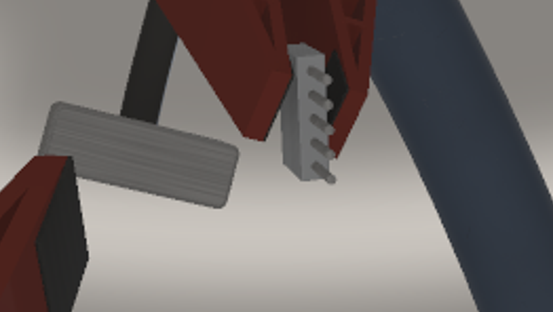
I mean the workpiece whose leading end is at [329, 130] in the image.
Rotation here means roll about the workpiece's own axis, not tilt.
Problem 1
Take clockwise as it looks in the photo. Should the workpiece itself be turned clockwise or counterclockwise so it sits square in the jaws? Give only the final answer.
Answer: Clockwise
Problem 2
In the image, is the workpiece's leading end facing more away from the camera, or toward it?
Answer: Toward
